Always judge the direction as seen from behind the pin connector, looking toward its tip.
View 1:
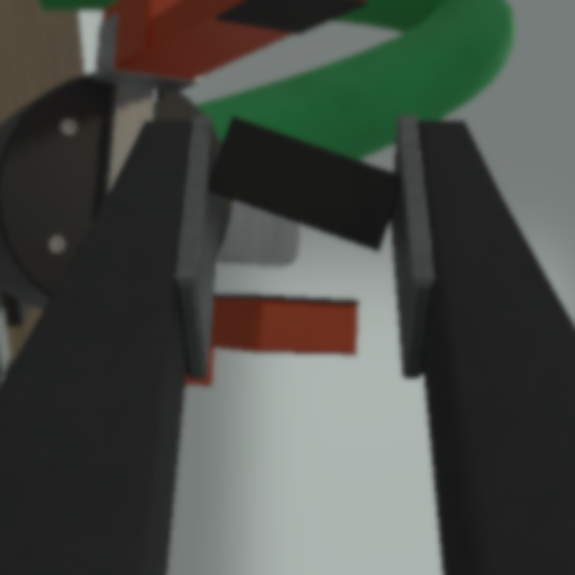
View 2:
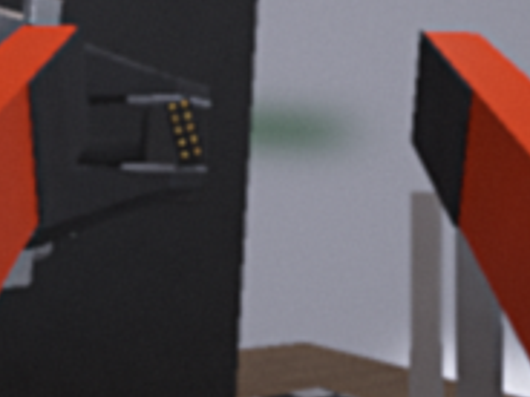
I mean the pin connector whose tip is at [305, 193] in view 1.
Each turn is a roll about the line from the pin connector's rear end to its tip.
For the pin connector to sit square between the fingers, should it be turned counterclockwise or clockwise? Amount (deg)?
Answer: Counterclockwise, 19.4°
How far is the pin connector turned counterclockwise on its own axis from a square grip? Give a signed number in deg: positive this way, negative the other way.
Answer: -19.4
